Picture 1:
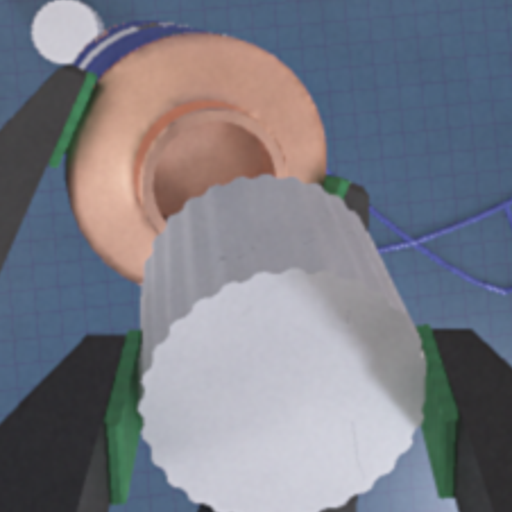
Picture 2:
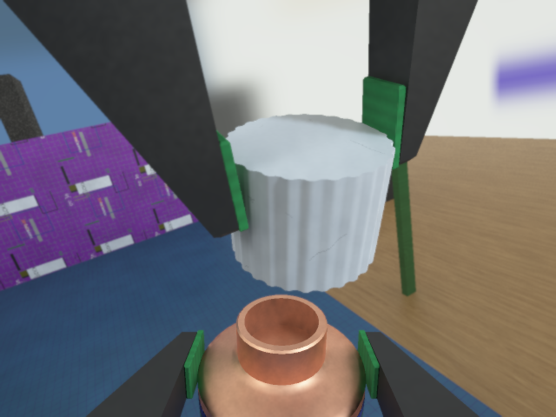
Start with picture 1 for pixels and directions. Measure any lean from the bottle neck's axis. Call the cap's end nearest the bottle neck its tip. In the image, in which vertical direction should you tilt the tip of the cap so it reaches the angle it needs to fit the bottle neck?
Down
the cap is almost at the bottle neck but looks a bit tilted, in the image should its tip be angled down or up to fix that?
its tip should be angled down.
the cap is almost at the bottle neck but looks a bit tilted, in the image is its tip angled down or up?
its tip is angled up.
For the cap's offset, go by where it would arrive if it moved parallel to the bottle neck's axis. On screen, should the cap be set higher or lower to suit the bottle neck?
higher
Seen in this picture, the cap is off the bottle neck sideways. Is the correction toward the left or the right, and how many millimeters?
Toward the left, 1 mm
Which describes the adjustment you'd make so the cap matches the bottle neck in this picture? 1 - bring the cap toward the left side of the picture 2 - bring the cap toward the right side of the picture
1
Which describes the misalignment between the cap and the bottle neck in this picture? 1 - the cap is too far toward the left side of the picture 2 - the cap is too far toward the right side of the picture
2
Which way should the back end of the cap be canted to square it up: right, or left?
It should be canted right.
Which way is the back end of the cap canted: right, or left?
It's canted left.
